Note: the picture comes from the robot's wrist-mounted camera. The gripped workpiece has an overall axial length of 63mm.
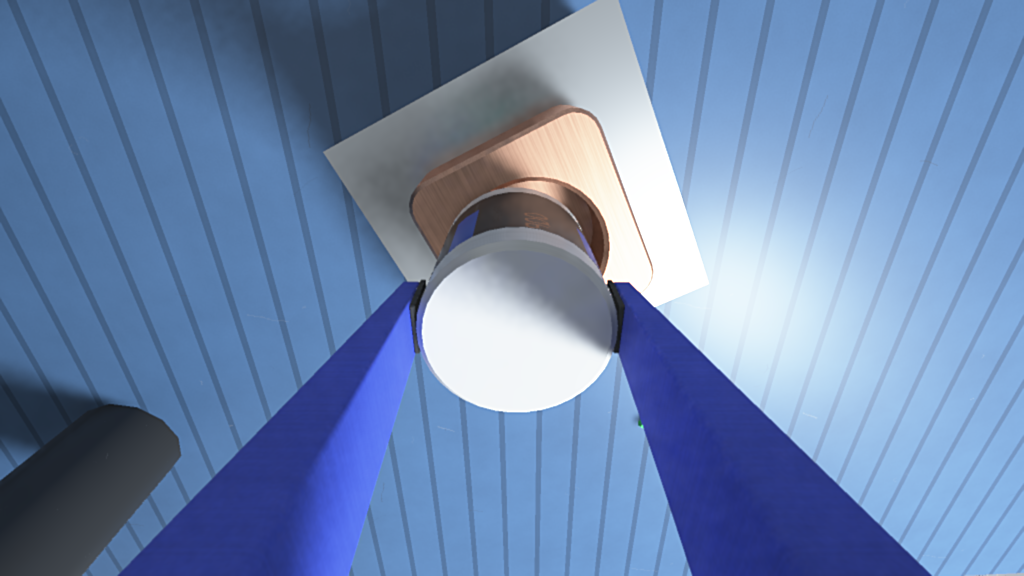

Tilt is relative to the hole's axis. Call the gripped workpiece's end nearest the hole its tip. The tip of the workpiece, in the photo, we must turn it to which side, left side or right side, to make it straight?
left
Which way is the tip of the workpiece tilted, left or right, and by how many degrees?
Right, 2 degrees
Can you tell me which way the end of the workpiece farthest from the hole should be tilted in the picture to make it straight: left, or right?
Right
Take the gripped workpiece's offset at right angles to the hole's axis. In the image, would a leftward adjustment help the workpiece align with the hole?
No
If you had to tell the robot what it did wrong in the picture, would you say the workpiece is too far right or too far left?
I'd say it's too far left.
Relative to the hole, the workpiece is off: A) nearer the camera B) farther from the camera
A
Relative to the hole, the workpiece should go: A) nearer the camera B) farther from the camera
B
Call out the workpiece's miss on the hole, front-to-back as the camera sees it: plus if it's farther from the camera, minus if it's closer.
-2.5 mm
